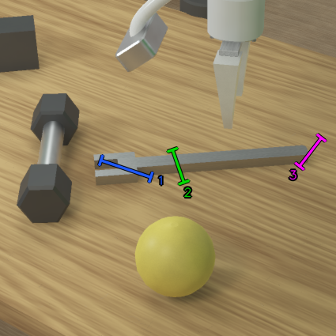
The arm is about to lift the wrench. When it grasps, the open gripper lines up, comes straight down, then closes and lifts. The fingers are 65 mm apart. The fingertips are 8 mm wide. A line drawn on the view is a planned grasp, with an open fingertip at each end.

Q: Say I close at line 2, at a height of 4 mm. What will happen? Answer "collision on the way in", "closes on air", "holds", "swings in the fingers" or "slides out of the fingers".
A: holds
